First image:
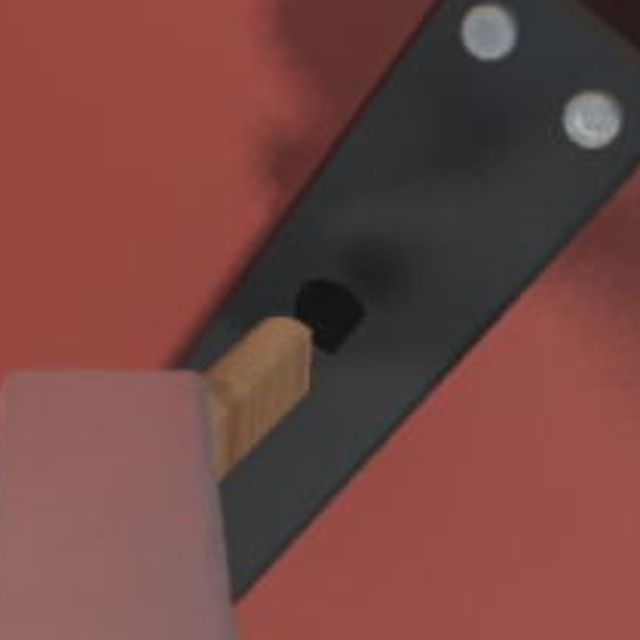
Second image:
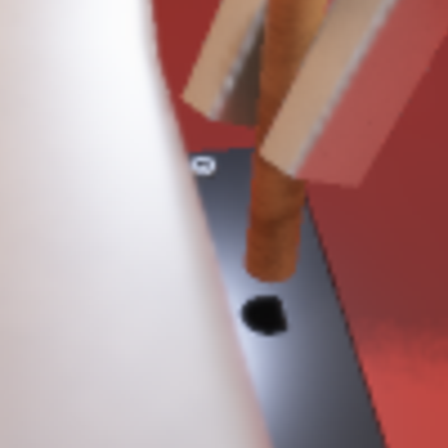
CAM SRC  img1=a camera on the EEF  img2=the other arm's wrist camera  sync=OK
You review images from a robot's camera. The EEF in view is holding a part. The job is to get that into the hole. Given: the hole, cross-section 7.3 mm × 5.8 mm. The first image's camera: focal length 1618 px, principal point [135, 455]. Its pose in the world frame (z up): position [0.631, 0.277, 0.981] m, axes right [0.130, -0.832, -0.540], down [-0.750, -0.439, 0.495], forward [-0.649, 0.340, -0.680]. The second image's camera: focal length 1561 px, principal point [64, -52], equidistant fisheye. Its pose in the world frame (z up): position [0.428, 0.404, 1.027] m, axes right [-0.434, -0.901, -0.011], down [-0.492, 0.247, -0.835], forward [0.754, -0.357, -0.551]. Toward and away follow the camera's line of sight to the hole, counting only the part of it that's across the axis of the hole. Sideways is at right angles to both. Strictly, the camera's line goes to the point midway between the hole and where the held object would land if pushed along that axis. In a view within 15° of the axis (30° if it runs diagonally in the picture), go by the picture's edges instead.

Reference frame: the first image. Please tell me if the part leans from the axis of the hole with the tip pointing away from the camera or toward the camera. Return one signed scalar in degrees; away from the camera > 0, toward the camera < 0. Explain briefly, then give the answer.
Tip at [288, 354]
10 mm back along its center line: [229, 411]
If it were straight, that would be at [229, 411]
The difference has a component of 0.0 px away from the camera
At about 9.1 px/mm, that's 0.0 / 9.1 = 0.0 mm
Its rear end leans asin(0.0 / 10) = 0° that way
So: 0
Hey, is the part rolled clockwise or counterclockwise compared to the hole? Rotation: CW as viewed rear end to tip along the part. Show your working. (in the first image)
Across its tip, its midline runs from [259, 345] to [318, 363]
Matched to the hole, that would run from [264, 332] to [313, 376]
So it's rolled about 30° counterclockwise
So: counterclockwise
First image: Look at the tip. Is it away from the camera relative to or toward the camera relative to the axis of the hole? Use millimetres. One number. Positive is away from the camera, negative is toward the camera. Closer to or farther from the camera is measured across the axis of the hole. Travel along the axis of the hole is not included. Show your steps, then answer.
The first image: tip at [288, 354], hole at [328, 319]
The second image: tip at [270, 264], hole at [267, 314]
Let g be the gap along the axis, d the offset away from the first image's camera, and s the offset downward in the first image
s ≈ -0.2 mm
In the first image it looks 4.4 mm out along the axis: 0.63 g + 0.78 d = 4.4
In the second image it looks 6.8 mm out along the axis: 0.69 g - 0.71 d + 0.12 s = 6.8
Solving: g = 8.6 mm, d = -1.3 mm
So: -1.3
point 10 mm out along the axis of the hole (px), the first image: [274, 371]
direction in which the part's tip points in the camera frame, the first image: [0.54, -0.50, 0.68]
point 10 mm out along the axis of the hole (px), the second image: [273, 263]
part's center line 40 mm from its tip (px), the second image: [294, 25]
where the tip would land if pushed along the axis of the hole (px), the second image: [265, 308]
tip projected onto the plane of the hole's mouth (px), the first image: [335, 309]
